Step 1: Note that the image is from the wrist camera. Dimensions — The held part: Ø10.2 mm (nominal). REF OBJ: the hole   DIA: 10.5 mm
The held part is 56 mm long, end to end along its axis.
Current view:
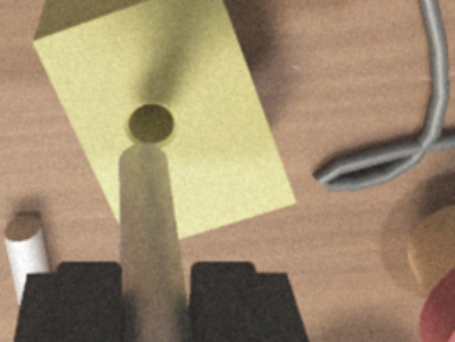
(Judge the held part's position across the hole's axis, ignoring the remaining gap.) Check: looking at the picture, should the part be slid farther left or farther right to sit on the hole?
Farther right

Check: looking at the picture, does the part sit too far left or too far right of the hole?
Too far left

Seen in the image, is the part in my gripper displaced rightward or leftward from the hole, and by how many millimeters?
Leftward, 2.4 mm
